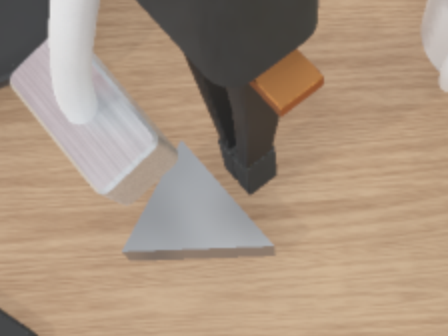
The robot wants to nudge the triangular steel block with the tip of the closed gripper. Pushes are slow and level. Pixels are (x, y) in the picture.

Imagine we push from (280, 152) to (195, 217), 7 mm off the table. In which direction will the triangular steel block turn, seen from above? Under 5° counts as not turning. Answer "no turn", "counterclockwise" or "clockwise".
no turn
